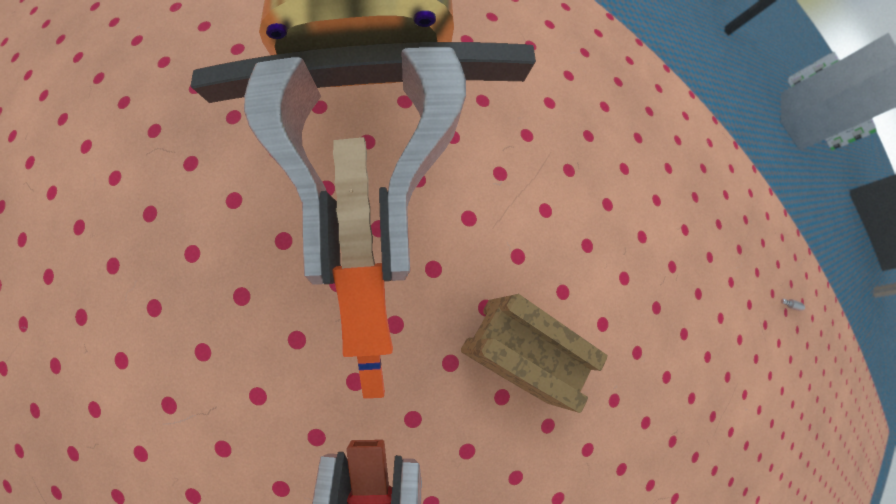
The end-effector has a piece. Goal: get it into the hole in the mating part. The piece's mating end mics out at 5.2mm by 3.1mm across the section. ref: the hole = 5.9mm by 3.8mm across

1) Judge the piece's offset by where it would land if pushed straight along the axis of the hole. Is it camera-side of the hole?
No.
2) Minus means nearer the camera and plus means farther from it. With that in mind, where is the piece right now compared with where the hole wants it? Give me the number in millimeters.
+2.9 mm
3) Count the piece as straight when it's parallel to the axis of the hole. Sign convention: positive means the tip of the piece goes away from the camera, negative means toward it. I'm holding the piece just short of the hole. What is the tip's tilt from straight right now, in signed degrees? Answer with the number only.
14
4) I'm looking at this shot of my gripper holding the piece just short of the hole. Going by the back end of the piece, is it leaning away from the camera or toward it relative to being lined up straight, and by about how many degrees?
Toward the camera, 14°
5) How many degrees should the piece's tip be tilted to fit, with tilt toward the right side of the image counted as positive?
-3°
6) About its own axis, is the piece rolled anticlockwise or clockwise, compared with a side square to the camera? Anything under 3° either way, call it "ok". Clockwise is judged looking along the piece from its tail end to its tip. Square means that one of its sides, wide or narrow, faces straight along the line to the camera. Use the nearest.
clockwise
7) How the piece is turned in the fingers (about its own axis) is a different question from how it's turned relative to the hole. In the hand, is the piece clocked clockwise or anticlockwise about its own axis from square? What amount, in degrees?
0°
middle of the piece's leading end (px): [374, 395]
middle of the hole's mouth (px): [365, 443]
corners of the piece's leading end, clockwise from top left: [364, 393], [385, 392], [384, 397], [363, 398]
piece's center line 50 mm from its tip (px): [352, 188]
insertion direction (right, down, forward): [0.06, 0.99, -0.14]
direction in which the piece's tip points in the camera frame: [0.07, 0.99, 0.12]
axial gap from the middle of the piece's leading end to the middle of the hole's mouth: 11.5 mm
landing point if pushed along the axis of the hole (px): [378, 439]
